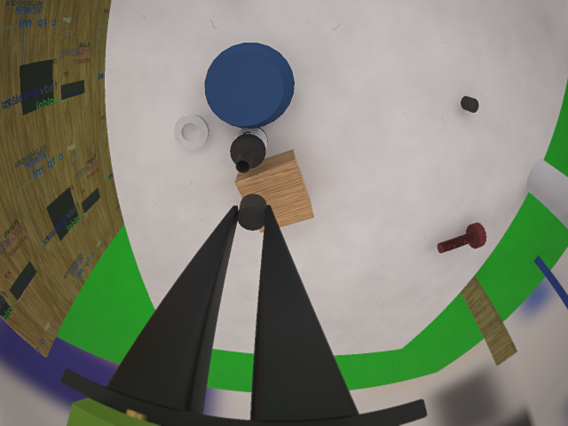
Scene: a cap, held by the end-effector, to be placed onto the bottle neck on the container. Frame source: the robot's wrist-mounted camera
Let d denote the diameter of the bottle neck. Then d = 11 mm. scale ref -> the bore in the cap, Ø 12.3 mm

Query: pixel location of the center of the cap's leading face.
(253, 205)

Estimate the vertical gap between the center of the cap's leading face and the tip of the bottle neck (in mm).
34.0 mm

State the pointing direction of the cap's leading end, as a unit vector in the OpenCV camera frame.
[-0.05, -0.56, 0.83]

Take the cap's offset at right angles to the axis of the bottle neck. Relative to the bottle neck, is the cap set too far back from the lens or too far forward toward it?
Too far back from the lens, 8.2 mm.

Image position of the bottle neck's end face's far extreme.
(241, 172)

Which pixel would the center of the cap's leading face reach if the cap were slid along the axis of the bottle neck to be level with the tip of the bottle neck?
(257, 180)

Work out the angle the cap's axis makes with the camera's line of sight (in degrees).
32.2 deg

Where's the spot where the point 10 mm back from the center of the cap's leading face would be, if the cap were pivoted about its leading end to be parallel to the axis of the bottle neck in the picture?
(252, 214)

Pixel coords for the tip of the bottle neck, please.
(242, 166)

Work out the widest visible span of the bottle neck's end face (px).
15 px

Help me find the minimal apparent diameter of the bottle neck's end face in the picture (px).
14 px
